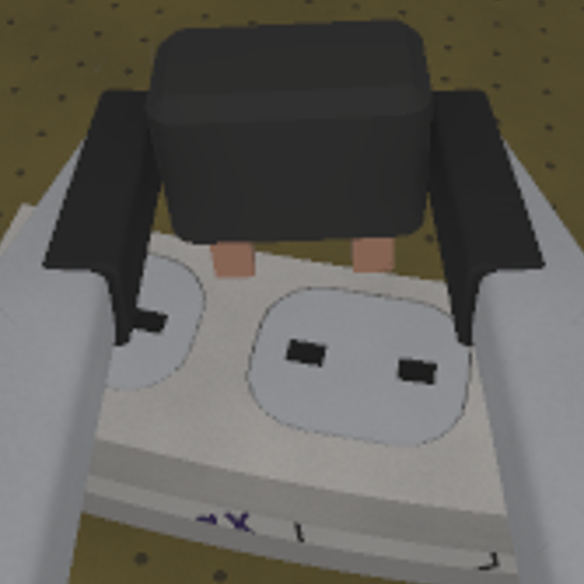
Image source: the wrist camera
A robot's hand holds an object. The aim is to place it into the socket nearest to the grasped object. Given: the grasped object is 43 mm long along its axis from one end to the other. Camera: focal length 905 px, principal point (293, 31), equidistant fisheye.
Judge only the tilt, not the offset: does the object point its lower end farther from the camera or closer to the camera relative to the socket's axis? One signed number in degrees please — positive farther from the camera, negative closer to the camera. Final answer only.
-0.6
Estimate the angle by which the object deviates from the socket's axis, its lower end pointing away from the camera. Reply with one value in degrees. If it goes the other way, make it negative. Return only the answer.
-0.6
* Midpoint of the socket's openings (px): (361, 362)
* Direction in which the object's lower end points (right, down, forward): [0.06, 0.80, 0.59]
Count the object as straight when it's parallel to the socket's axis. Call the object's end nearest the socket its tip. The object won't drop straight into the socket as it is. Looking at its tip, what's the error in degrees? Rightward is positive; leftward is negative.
+4.3°
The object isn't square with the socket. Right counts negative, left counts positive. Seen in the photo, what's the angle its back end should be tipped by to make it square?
-4.3°
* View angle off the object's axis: 38.7°
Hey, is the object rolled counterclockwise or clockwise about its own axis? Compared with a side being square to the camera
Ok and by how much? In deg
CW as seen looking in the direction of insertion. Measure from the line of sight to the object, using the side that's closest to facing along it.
3.1° clockwise
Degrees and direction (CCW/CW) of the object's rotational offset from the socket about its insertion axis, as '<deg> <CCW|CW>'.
12.0 CCW
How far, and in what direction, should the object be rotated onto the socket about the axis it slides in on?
12.0 degrees clockwise
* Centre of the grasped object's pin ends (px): (303, 267)
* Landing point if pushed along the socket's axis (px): (299, 380)
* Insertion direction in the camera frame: [-0.02, 0.79, 0.61]
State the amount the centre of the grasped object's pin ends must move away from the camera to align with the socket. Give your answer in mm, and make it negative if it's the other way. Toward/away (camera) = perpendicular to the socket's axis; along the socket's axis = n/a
5
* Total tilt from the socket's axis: 4.3°
